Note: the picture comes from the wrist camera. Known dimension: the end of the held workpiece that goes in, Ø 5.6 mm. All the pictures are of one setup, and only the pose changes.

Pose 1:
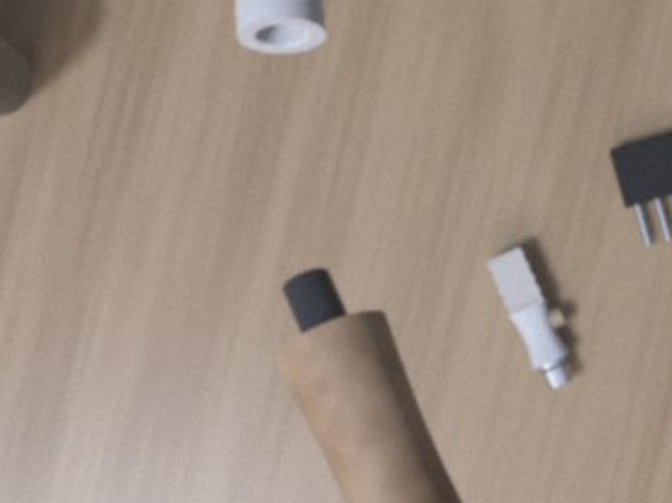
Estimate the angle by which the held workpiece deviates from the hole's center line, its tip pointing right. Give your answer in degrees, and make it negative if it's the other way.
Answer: -19
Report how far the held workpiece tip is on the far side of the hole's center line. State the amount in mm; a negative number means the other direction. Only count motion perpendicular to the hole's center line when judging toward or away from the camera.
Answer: 3.7
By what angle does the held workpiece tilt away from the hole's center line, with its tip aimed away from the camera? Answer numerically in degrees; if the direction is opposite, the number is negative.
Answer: 5
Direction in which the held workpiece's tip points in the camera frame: [-0.42, -0.88, 0.20]

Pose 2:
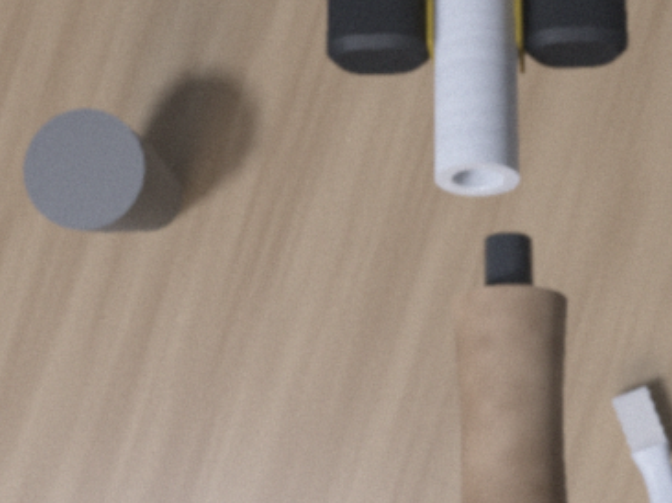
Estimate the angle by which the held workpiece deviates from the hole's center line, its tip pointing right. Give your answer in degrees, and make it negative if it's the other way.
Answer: 0
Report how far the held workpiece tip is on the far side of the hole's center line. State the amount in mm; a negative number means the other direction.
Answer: -0.8
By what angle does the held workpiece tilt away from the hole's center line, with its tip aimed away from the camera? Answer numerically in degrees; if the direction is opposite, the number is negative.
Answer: -2
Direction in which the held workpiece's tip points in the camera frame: [-0.03, -0.96, 0.26]

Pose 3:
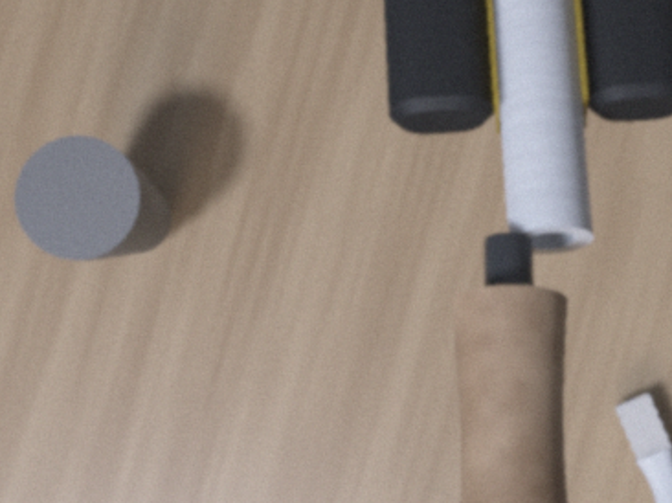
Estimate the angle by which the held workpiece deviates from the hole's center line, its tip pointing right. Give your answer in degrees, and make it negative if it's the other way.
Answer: 2
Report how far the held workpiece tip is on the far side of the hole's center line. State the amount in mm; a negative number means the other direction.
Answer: -2.4
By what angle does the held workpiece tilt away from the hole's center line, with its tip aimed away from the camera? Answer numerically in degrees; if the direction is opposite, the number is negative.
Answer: 0
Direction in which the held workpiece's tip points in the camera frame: [-0.03, -0.96, 0.26]

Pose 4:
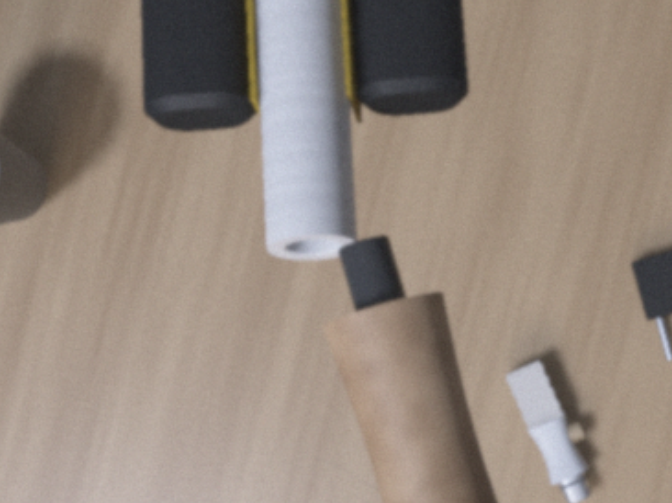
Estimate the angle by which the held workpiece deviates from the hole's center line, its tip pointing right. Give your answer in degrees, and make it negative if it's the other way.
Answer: -13
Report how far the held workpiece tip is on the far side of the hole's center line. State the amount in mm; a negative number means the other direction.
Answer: -6.0
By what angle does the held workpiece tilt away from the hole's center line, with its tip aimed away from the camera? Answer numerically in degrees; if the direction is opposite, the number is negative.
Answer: -8
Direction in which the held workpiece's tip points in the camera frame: [-0.29, -0.96, 0.04]

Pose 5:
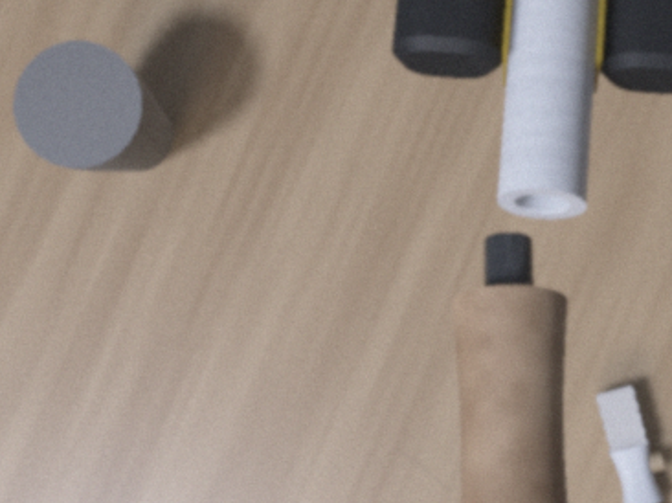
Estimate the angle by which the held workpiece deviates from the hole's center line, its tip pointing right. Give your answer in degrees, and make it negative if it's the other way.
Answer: -5
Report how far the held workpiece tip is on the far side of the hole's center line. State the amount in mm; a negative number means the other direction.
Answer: 6.7
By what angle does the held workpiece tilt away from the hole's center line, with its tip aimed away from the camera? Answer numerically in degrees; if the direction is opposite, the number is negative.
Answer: 0
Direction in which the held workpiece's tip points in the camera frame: [-0.03, -0.96, 0.26]

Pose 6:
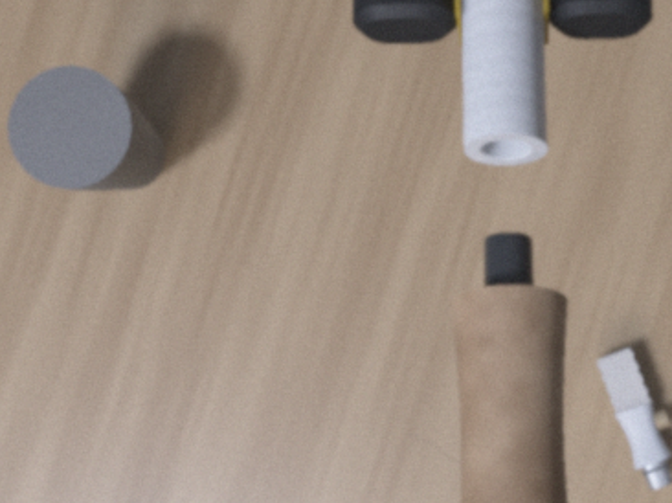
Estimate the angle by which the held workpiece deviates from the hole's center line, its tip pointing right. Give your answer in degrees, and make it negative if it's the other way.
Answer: 0
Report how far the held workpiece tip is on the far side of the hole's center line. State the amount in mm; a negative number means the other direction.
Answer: -1.8
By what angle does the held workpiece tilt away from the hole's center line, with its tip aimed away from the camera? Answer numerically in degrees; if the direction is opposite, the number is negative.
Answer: 0
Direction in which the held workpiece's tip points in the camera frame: [-0.03, -0.96, 0.26]

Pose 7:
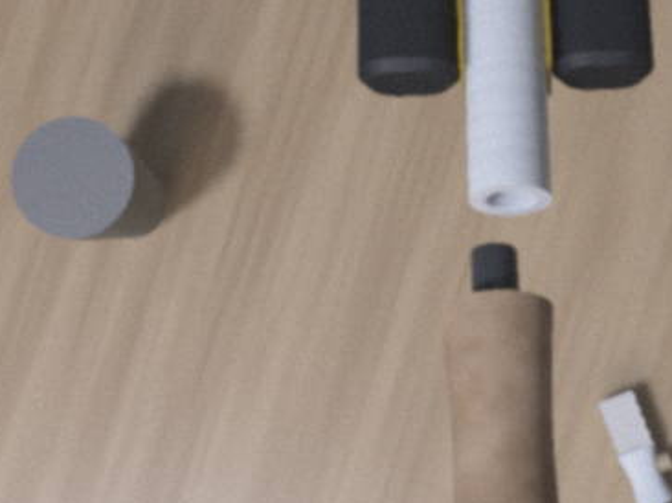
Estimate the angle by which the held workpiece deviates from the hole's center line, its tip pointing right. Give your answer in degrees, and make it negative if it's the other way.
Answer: -1
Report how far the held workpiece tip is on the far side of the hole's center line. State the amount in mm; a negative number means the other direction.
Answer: -0.3
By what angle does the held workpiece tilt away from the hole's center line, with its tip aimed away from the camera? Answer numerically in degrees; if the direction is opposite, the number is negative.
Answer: 3
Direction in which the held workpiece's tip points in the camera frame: [-0.06, -0.94, 0.33]

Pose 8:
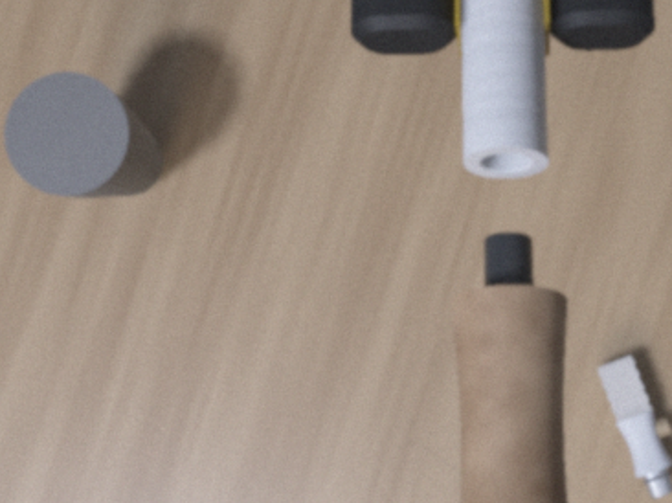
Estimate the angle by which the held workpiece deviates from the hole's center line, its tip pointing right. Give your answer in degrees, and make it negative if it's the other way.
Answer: 0
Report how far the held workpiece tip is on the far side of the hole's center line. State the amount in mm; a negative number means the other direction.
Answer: 0.0
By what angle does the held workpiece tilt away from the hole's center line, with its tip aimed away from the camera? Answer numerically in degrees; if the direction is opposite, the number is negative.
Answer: 0
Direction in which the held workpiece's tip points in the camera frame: [-0.03, -0.96, 0.26]
